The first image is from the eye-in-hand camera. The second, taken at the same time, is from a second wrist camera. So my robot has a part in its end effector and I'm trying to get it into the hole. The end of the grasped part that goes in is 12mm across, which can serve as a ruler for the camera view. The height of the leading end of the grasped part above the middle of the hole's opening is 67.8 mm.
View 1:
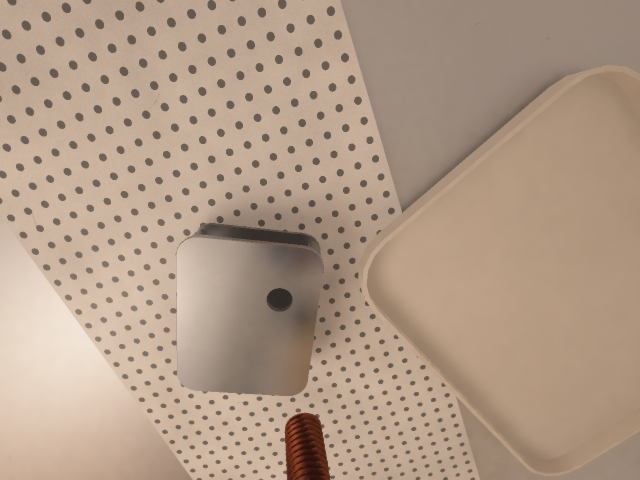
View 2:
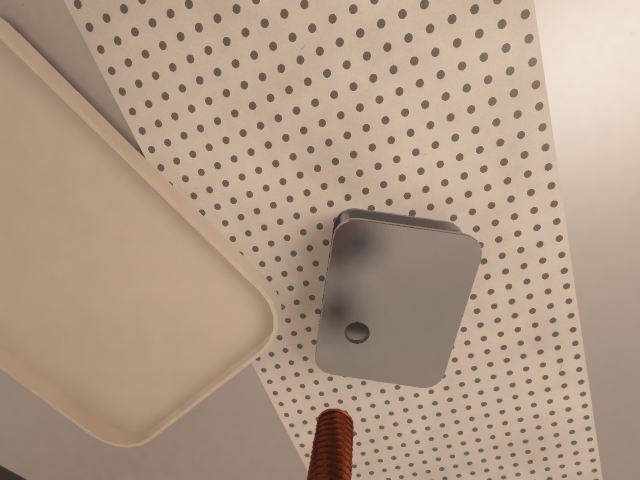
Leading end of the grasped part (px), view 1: x=302, y=426
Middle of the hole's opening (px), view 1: x=279, y=300
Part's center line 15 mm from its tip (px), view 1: x=307, y=470
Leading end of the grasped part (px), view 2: x=335, y=421
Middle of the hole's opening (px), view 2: x=357, y=333
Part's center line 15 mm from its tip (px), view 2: x=330, y=466
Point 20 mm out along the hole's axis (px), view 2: x=359, y=357
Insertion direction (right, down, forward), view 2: [0.06, -0.32, 0.94]
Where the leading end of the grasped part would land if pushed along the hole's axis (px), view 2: x=337, y=314
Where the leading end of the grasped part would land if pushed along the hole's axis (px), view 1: x=301, y=318
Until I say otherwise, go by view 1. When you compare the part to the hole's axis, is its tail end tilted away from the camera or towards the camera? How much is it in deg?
Towards, 1°
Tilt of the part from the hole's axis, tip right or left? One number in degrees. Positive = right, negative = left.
-4
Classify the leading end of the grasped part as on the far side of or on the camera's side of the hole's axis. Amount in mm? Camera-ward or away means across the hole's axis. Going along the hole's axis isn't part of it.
Far side, 10.2 mm
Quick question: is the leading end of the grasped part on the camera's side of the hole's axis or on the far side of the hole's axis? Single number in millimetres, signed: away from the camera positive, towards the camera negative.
10.2
